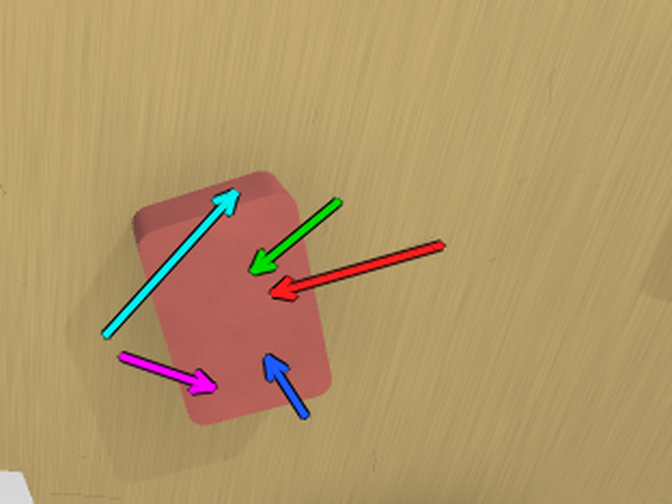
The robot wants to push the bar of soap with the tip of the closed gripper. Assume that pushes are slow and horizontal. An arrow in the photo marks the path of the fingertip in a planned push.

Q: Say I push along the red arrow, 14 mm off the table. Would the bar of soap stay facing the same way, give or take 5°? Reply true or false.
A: true
